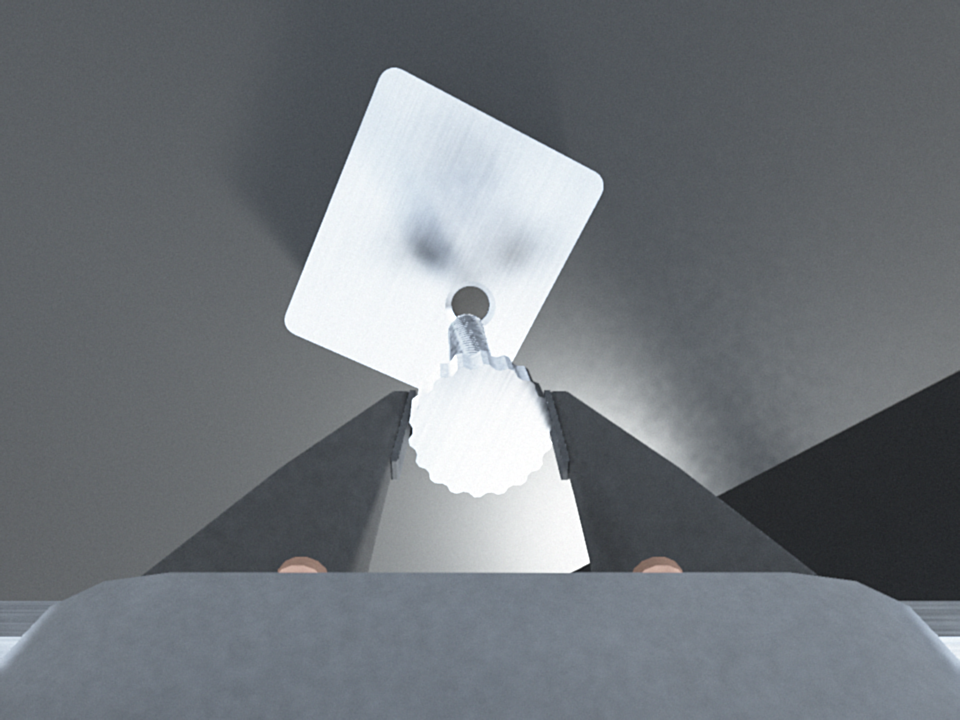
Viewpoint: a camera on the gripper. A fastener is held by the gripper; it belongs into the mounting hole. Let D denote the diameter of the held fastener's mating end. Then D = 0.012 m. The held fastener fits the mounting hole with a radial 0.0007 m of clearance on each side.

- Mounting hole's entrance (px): [470, 306]
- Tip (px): [466, 331]
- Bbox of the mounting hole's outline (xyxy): [450, 287, 490, 325]
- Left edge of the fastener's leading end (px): [448, 332]
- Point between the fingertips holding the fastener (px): [479, 398]
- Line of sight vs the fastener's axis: 16°
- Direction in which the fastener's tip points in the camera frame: [-0.06, -0.32, 0.95]
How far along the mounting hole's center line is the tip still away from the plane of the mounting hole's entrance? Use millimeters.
Hard to tell when looking along the axis: roughly 12 to 33 mm. A side view would help.
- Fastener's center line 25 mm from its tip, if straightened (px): [466, 358]
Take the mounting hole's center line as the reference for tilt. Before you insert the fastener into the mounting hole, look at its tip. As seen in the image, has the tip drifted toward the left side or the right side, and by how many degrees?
The left side, 2 degrees
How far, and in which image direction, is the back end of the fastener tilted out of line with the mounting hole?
2° to the right
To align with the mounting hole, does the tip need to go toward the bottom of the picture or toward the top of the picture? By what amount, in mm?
3 mm up
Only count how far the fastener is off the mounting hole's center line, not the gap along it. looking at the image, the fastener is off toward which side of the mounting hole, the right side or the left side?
the left side
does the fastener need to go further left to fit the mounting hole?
no
